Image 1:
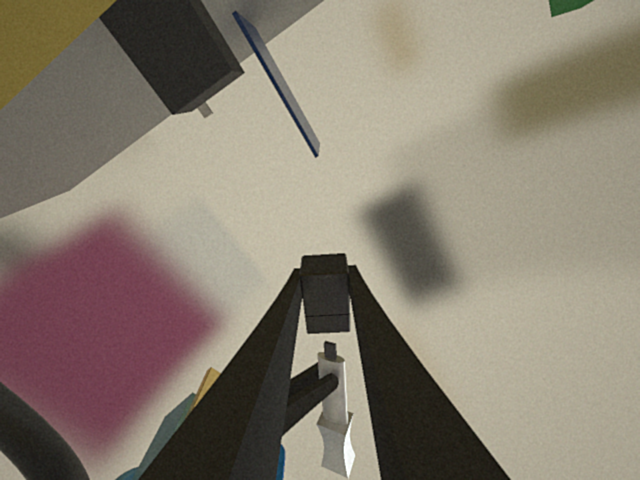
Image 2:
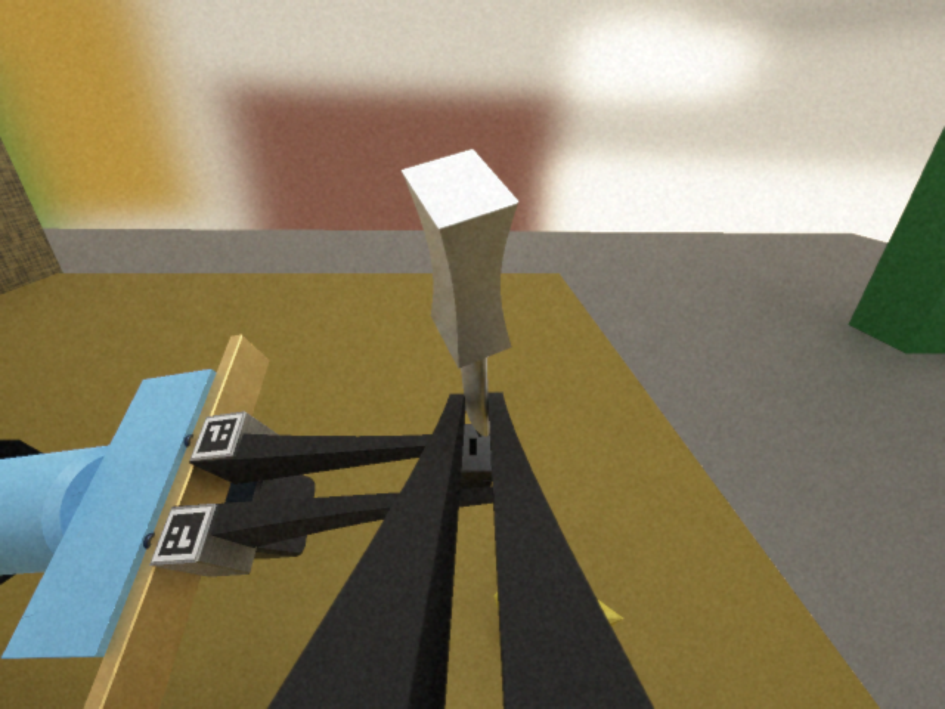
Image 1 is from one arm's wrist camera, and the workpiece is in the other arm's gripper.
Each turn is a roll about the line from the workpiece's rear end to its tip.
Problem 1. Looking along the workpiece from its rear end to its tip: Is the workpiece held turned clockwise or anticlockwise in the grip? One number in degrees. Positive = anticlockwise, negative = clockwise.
+23

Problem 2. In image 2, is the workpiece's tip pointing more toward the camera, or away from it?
Away
